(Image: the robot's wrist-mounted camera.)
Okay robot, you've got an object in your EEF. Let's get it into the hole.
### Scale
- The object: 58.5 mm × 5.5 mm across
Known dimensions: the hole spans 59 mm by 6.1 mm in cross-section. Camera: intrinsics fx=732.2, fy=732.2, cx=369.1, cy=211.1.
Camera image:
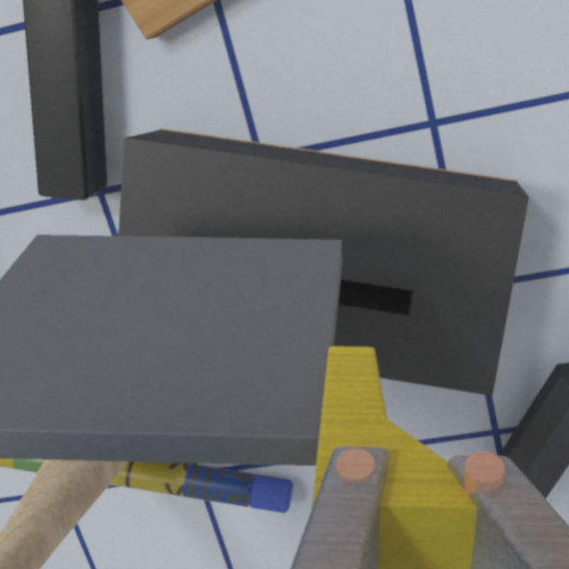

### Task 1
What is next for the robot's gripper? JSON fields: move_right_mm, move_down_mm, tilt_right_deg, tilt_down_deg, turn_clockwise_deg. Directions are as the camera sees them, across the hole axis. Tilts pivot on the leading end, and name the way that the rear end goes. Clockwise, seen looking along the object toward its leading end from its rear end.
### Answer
{"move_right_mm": 12.8, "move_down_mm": 15.7, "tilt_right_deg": -3, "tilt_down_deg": -18, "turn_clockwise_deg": 6}

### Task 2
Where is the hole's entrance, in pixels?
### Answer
[286, 284]

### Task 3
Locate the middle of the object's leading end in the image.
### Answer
[190, 248]

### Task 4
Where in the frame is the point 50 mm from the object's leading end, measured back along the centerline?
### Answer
[101, 446]

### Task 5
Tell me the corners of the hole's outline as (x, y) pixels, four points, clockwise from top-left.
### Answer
[165, 253], [412, 291], [408, 315], [162, 277]

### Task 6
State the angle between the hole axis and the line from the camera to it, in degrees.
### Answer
20 degrees

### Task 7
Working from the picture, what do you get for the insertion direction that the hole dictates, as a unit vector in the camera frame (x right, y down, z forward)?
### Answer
[0.08, -0.19, 0.98]

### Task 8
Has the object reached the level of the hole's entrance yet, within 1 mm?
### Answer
no

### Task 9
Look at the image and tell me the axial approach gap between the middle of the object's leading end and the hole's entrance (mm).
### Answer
29 mm

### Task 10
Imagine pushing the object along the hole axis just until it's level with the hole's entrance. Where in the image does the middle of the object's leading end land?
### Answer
[230, 218]

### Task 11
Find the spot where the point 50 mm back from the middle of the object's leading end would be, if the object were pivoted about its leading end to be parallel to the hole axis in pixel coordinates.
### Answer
[66, 345]

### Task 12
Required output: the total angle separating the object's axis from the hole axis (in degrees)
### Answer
18 degrees
